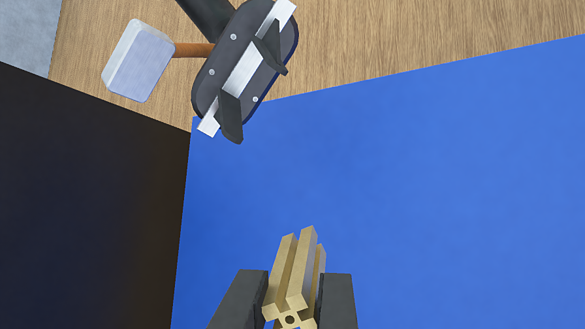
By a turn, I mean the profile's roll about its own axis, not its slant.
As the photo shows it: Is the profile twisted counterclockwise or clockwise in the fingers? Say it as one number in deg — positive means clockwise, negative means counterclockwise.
-24
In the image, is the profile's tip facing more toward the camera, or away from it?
Away
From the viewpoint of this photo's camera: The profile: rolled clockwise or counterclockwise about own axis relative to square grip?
Counterclockwise
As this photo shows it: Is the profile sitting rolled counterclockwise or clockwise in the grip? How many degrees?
Counterclockwise, 24°
